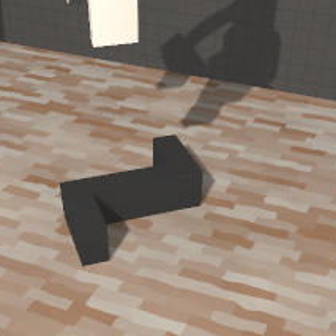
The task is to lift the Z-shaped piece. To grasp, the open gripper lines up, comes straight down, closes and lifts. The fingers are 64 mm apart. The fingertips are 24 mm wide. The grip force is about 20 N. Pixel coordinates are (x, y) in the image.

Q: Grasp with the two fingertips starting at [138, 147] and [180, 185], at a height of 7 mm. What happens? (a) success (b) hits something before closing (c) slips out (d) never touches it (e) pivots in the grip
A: b
